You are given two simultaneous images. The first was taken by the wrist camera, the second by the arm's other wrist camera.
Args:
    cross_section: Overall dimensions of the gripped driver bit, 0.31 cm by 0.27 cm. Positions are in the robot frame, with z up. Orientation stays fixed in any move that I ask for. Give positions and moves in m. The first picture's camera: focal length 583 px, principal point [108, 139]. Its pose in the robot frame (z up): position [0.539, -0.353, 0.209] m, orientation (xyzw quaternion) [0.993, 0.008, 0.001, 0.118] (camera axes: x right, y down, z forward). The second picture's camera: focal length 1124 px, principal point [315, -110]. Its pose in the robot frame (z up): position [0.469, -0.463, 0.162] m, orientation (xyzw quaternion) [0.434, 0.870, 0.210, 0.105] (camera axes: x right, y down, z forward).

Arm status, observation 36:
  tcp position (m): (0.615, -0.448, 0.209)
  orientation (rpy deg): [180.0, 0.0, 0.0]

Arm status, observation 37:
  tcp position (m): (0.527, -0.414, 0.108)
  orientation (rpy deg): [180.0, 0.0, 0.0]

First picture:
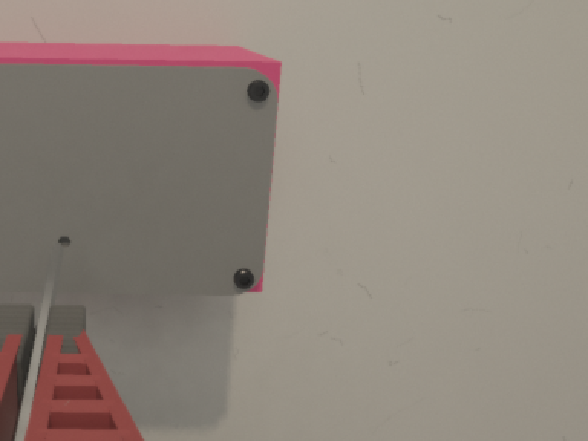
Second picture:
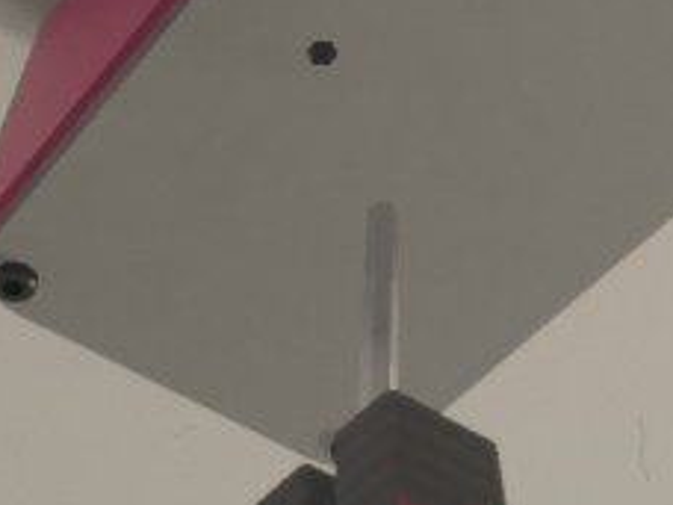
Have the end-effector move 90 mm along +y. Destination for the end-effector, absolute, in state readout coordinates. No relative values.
(0.527, -0.324, 0.108)

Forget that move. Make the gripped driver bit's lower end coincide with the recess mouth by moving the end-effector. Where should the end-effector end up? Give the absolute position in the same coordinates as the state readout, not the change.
(0.527, -0.421, 0.088)

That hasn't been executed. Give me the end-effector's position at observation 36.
(0.615, -0.448, 0.209)

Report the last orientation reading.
[180.0, 0.0, 0.0]

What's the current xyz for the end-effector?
(0.527, -0.414, 0.108)
